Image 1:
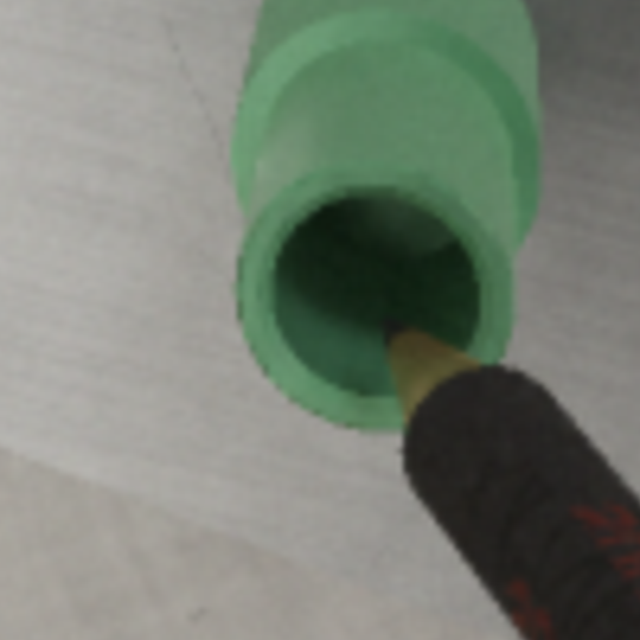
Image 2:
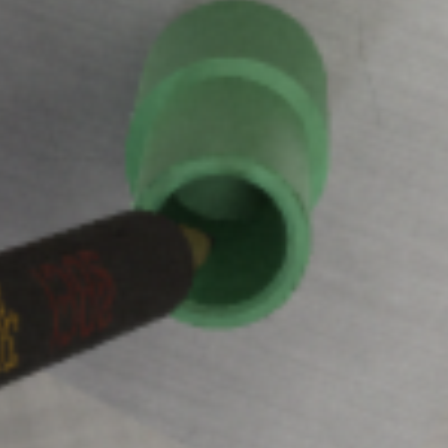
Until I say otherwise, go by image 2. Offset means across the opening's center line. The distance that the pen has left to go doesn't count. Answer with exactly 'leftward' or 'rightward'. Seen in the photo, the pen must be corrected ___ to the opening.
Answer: rightward
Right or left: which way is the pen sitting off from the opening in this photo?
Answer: left
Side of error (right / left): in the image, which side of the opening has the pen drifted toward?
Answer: Left
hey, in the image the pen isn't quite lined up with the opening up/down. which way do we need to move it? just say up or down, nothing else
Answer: down
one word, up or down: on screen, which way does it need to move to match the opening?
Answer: down
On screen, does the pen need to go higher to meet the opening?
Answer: No
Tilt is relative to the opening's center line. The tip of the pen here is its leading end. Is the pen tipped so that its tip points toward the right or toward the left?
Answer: Its tip points toward the right.
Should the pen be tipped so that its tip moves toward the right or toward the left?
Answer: Its tip should move toward the left.
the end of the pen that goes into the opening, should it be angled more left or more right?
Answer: left
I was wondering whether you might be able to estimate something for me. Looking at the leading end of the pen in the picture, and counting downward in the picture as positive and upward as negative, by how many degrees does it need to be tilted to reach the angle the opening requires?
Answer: -7°
